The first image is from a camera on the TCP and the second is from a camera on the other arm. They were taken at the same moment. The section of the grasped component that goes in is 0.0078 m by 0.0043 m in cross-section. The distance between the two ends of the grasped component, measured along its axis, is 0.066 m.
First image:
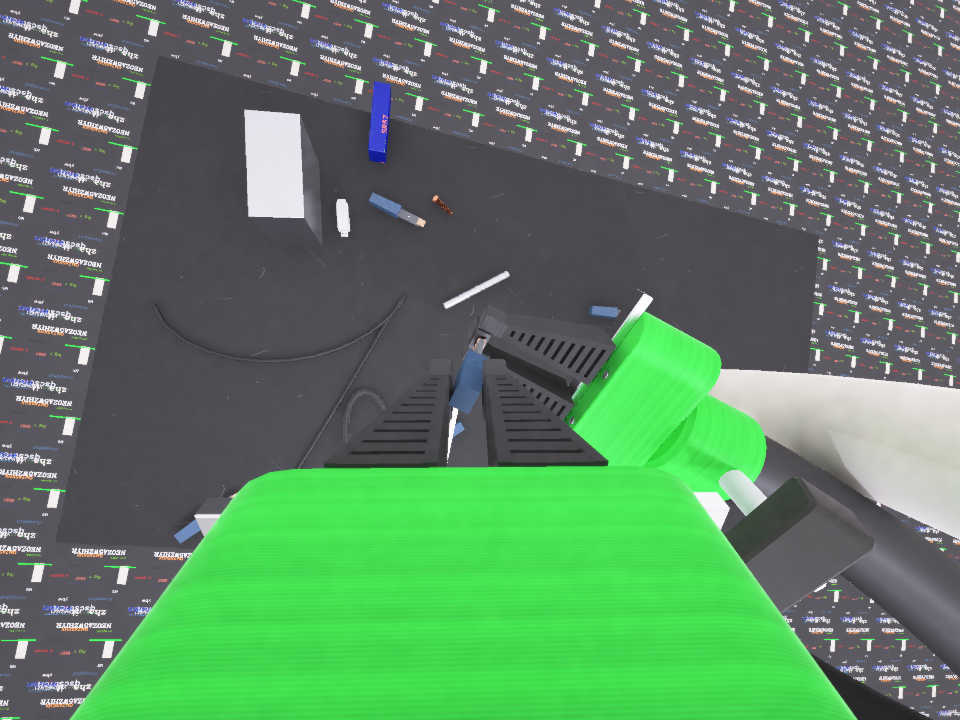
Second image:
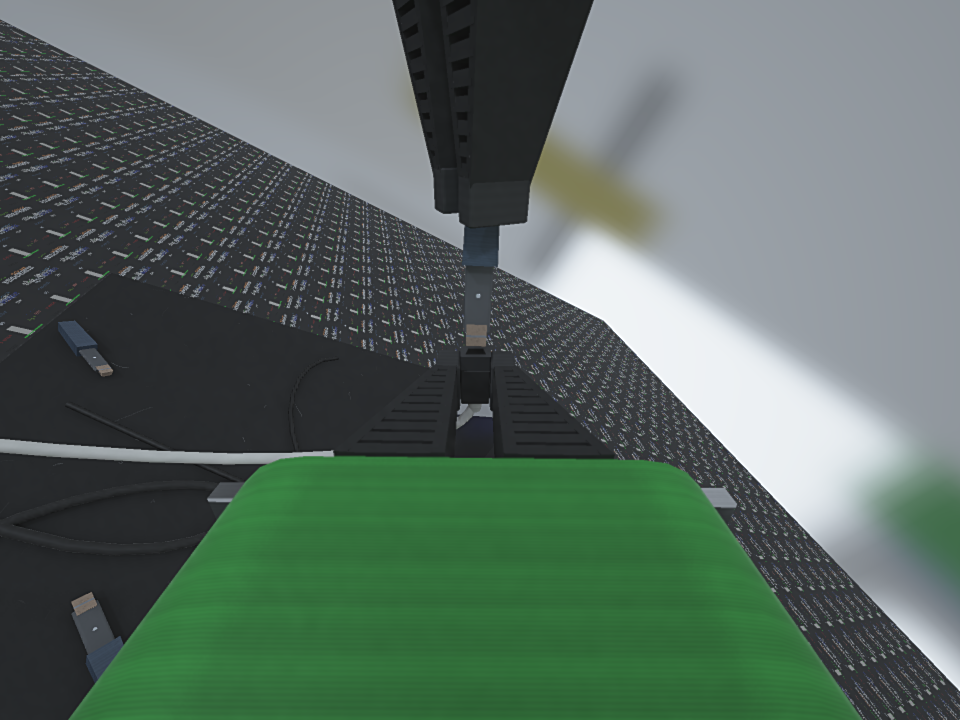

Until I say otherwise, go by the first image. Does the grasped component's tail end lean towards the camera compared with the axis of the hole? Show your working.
Tip at [479, 344]
50 mm back along its center line: [469, 381]
If it were straight, that would be at [483, 391]
The difference has a component of 10.7 px towards the camera
At about 2.06 px/mm, that's 10.7 / 2.06 = 5.2 mm
Its tail end leans asin(5.2 / 50) = 6° that way, so its tip points away from the camera
=> yes

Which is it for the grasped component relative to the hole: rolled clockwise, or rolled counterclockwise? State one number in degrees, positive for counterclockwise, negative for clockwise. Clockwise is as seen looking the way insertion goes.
2

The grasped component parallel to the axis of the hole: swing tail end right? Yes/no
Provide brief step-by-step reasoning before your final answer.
Tip at [479, 344]
50 mm back along its center line: [469, 381]
If it were straight, that would be at [483, 391]
The difference has a component of 13.3 px left
At about 2.38 px/mm, that's 13.3 / 2.38 = 5.6 mm
Its tail end leans asin(5.6 / 50) = 6° that way, so its tip points right
=> yes
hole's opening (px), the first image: [479, 341]
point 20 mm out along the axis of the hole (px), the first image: [480, 357]
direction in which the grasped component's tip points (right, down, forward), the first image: [0.09, -0.35, 0.93]
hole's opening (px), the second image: [475, 351]
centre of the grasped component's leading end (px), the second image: [475, 344]
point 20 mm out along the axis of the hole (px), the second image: [476, 305]
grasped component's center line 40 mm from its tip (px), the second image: [480, 238]
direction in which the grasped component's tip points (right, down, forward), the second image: [-0.05, 0.91, 0.41]
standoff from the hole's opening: 3.5 mm
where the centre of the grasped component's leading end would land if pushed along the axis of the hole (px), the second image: [475, 351]
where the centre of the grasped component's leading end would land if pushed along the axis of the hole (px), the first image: [479, 341]
